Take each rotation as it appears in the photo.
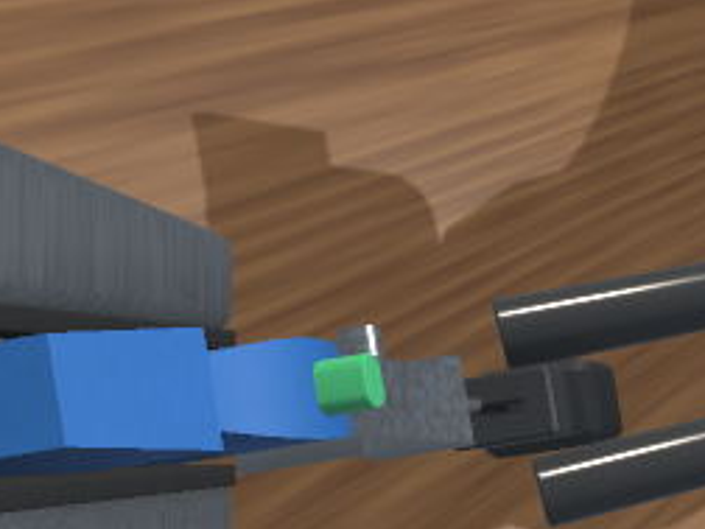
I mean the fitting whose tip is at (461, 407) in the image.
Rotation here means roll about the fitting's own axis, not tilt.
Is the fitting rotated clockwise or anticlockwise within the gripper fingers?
Anticlockwise
